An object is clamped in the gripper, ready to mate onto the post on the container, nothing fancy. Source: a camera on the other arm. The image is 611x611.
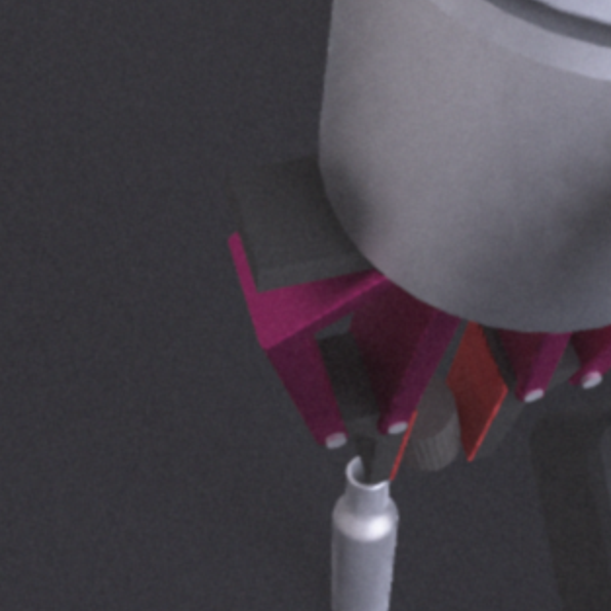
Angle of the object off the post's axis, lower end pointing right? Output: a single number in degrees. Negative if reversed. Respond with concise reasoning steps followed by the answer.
Lower end at (427, 440)
20 mm back along its center line: (420, 413)
If it were straight, that would be at (434, 393)
The difference has a component of 12.1 px left
At about 3.81 px/mm, that's 12.1 / 3.81 = 3.2 mm
Its tail end leans asin(3.2 / 20) = 9° that way, so its lower end points right
Answer: +9
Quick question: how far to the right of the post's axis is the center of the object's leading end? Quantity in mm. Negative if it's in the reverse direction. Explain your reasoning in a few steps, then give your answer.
Lower end at (427, 440), post at (368, 471)
Gap along the axis ≈ 8.7 mm
Pushed straight on, it lands at (425, 459)
Its miss has a component of 55.5 px right
Scale that way ≈ 3.5 px/mm
Offset = 55.5 / 3.5 = 15.9 mm
Answer: +15.9
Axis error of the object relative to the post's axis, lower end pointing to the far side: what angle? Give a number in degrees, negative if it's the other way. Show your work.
Lower end at (427, 440)
20 mm back along its center line: (420, 413)
If it were straight, that would be at (434, 393)
The difference has a component of 18.2 px to the near side
At about 2.85 px/mm, that's 18.2 / 2.85 = 6.4 mm
Its tail end leans asin(6.4 / 20) = 19° that way, so its lower end points to the far side
Answer: +19
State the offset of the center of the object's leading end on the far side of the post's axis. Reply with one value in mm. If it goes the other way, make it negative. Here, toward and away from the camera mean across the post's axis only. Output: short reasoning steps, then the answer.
Lower end at (427, 440), post at (368, 471)
Gap along the axis ≈ 8.7 mm
Pushed straight on, it lands at (425, 459)
Its miss has a component of 17.7 px to the far side
Scale that way ≈ 2.75 px/mm
Offset = 17.7 / 2.75 = 6.4 mm
Answer: +6.4
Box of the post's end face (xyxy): [346, 454, 389, 488]
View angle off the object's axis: 22°
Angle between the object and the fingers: 16°
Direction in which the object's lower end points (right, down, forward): [0.24, 0.32, 0.92]
